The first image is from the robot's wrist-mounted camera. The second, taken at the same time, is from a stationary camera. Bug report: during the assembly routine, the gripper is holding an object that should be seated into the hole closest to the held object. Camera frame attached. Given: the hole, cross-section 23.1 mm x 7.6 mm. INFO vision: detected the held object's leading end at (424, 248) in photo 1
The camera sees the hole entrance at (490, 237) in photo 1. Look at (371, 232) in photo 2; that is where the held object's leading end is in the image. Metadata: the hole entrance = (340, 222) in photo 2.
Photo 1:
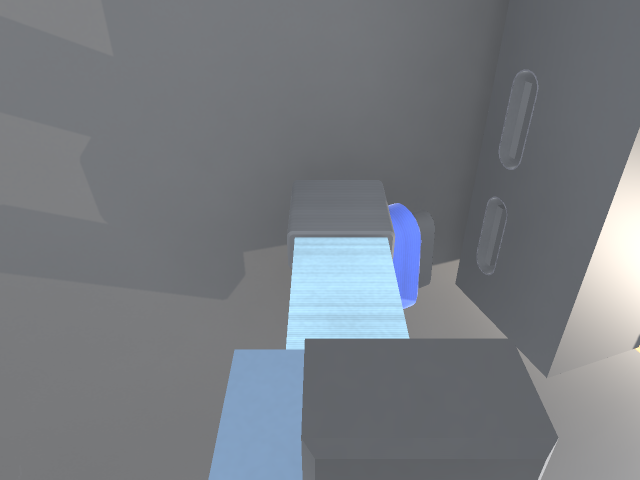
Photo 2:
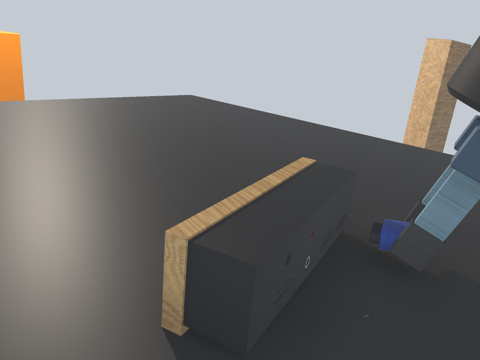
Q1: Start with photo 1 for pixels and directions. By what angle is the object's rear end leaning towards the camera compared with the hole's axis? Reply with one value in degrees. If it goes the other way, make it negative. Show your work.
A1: If it were straight, the object would be seen about 61° from end-on
It's seen about 59° from end-on
Its rear end leans 61 - 59 = 2° towards the camera, so its leading end points away from the camera
So: +2
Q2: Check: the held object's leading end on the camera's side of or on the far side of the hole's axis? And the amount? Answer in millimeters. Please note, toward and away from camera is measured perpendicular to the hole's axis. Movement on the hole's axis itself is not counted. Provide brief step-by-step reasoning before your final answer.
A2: Photo 1: leading end at (424, 248), hole at (490, 237)
Photo 2: leading end at (371, 232), hole at (340, 222)
Let g be the gap along the axis, d the offset away from photo 1's camera, and s the offset downward in photo 1
s ≈ -0.9 mm
In photo 1 it looks 16.2 mm out along the axis: 0.81 g + 0.59 d = 16.2
In photo 2 it looks 20.0 mm out along the axis: 0.98 g + 0.16 d + 0.09 s = 20.0
Solving: g = 20.6 mm, d = -0.9 mm
So: 0.9 mm to the camera's side
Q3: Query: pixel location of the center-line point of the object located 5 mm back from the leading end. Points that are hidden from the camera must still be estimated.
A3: (408, 254)
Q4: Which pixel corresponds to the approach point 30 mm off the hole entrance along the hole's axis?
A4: (391, 259)
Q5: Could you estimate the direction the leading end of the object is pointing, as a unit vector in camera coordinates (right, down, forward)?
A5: [0.90, -0.30, 0.33]
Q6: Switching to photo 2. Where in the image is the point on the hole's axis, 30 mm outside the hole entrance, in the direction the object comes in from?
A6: (387, 235)
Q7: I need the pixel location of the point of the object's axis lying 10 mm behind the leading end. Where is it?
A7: (388, 234)
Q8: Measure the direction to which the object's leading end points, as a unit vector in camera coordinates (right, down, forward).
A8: [-0.91, -0.12, 0.41]
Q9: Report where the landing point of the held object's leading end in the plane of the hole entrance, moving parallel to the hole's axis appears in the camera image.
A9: (340, 222)
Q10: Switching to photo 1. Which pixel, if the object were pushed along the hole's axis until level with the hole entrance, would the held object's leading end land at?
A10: (491, 233)
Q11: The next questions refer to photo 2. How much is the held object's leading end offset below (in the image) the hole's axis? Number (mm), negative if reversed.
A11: +0.5
